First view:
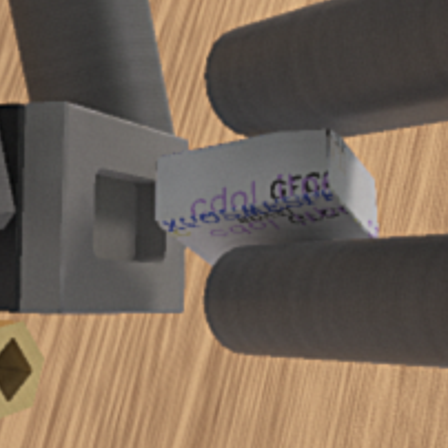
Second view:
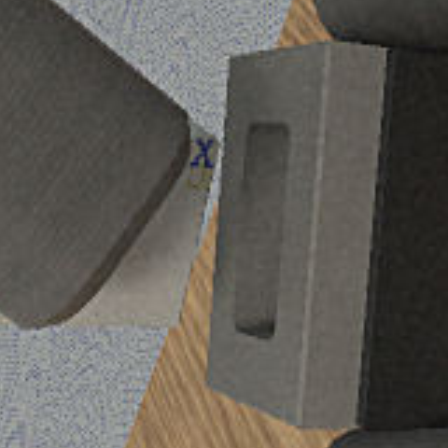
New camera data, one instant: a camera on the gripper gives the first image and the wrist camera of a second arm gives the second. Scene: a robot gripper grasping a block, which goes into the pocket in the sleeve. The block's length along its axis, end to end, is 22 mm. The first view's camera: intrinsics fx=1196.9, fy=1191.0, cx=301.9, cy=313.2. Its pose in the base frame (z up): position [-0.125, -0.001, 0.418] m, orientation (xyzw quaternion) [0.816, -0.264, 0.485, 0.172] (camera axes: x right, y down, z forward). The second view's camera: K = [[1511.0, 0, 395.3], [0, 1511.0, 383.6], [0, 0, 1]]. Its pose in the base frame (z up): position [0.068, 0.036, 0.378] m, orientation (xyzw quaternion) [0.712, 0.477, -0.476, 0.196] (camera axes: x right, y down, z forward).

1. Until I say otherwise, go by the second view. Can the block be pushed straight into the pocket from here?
No. Swing the block's tail end 11° away from the viewer, pivoting on its leading end. Roll it 18° anticlockwise, as seen from its tail end. Then slide it straight in.
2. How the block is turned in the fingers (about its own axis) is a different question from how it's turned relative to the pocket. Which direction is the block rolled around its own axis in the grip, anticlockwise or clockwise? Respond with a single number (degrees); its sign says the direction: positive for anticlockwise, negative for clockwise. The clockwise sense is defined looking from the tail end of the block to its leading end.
-18
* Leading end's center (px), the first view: [189, 216]
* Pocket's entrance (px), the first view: [132, 218]
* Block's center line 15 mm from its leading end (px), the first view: [297, 195]
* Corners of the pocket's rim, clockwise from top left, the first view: [95, 166], [167, 182], [165, 264], [92, 258]
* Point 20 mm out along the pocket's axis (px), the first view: [275, 219]
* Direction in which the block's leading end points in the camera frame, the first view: [-0.93, 0.15, 0.32]
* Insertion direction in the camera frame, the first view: [-0.94, -0.03, 0.33]
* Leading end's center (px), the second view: [177, 219]
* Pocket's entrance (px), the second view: [260, 230]
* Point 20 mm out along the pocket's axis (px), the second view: [51, 214]
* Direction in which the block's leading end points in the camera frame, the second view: [0.80, 0.00, 0.60]
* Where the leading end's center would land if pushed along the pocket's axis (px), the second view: [261, 225]
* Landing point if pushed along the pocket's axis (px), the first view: [131, 216]
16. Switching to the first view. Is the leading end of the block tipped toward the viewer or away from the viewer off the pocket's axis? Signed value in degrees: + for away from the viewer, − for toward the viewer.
-1
